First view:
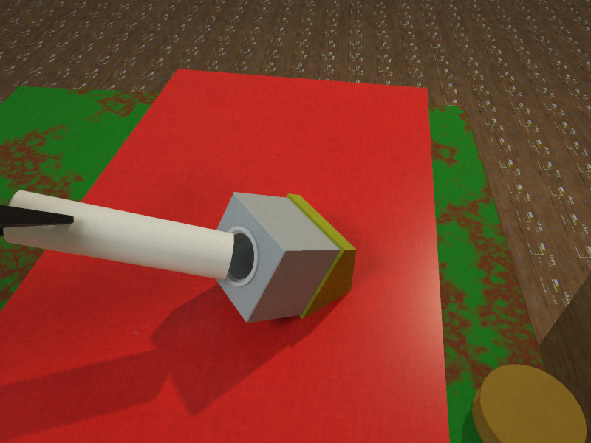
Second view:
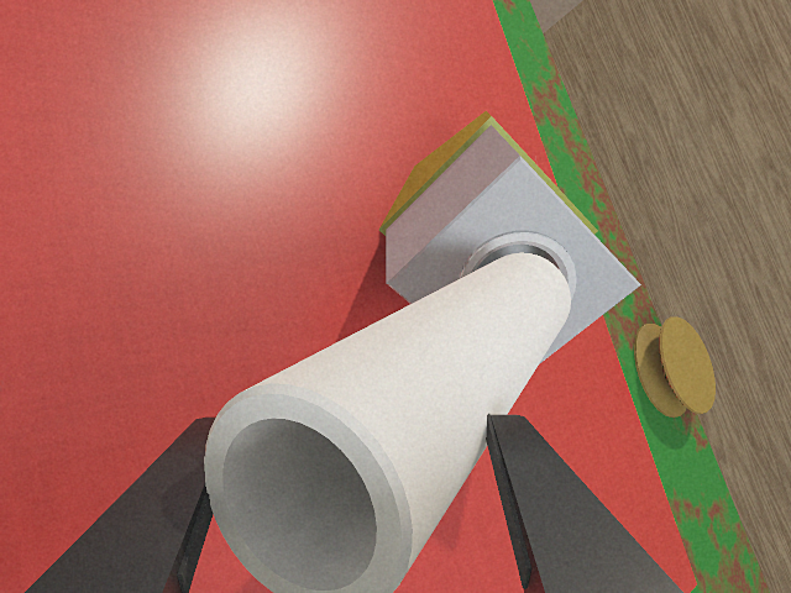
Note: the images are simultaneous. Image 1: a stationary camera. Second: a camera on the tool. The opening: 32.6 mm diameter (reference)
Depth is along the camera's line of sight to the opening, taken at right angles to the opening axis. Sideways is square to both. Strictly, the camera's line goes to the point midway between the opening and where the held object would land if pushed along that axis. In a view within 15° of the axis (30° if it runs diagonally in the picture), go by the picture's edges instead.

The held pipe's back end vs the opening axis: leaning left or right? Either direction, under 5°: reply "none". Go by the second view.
left

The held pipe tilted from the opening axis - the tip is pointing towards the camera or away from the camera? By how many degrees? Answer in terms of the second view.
25.6° away

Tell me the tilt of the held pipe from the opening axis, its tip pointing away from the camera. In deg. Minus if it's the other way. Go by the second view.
25.6

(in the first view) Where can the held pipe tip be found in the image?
(227, 256)

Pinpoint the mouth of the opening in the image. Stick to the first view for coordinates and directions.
(237, 256)

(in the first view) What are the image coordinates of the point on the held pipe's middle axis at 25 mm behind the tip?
(191, 249)

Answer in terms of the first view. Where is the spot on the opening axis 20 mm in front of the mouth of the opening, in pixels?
(213, 256)

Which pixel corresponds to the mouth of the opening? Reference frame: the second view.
(517, 288)

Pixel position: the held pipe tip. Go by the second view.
(522, 299)

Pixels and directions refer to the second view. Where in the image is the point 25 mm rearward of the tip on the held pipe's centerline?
(504, 315)

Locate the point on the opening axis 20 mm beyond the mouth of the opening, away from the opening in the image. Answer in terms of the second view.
(530, 316)

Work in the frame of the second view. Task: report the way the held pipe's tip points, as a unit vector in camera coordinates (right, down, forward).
[0.43, -0.20, 0.88]

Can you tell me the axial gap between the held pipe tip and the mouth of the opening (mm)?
8

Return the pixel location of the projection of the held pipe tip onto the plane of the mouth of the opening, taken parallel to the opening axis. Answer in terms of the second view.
(517, 288)

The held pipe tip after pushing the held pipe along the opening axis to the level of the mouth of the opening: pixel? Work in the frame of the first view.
(237, 256)
